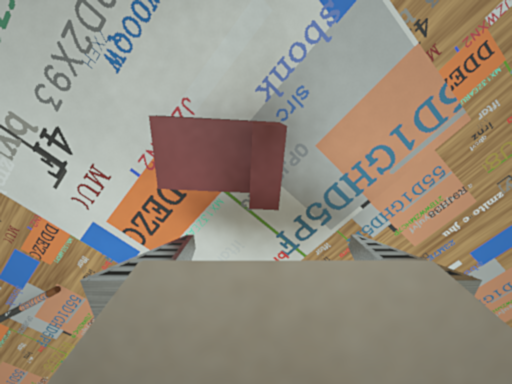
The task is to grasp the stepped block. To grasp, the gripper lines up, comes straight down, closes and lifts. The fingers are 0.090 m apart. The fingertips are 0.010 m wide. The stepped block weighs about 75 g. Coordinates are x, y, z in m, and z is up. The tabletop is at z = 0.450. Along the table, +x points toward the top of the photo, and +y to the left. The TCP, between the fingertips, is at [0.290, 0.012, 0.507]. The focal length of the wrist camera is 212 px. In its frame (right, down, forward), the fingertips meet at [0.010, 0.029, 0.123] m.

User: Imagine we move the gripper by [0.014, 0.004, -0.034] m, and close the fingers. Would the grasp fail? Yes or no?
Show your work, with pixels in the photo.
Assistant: Open fingertips: [199, 196] and [326, 196]
Their height above the table: 0.024 m
Way in: clear.
The fingers overlap it by 0.016 m from their tips.
Width at the pads: 0.019 m
Once gripped, the pads press on it head-on.
Weight: about 75 g
Center of mass: [232, 158], 0.033 m horizontally from the middle of where it's gripped
The pads can hold that.
Answer: No
